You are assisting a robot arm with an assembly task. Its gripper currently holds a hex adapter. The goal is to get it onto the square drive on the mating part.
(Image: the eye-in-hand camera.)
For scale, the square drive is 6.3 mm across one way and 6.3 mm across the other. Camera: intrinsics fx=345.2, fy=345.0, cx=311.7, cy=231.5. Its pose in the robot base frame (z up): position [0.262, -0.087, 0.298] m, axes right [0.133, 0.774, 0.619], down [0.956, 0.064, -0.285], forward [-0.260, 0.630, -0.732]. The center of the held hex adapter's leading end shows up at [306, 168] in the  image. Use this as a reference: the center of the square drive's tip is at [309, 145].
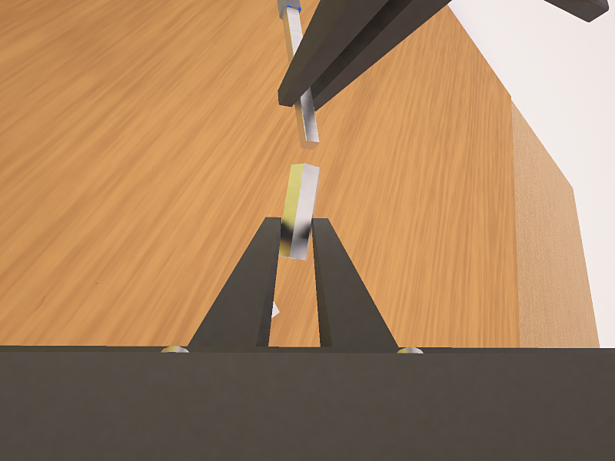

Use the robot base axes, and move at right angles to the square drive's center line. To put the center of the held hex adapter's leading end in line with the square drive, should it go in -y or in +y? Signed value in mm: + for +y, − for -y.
3.5

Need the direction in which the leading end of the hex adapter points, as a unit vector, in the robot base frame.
[-0.95, 0.12, 0.30]

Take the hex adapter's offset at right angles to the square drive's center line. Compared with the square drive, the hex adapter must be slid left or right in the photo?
Right

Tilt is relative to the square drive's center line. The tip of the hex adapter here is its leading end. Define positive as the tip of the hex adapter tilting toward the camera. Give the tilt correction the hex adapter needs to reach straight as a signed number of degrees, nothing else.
-8

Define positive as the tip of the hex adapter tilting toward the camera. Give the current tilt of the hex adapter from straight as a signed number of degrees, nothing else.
8

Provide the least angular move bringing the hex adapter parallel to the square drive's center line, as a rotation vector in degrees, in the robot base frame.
[0, -17, 7]

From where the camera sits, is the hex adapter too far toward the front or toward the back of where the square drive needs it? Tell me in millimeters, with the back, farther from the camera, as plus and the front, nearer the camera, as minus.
-2.0 mm

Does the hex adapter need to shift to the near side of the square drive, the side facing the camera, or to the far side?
far

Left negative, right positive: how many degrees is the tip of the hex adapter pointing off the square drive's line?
17°
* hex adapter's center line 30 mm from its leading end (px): [294, 239]
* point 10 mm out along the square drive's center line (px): [313, 166]
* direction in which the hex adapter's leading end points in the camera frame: [0.15, -0.98, 0.11]
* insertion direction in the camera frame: [-0.13, -0.96, 0.26]
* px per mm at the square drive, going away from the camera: 1.2
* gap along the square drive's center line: 11.3 mm
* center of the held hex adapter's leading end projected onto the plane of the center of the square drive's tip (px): [302, 143]
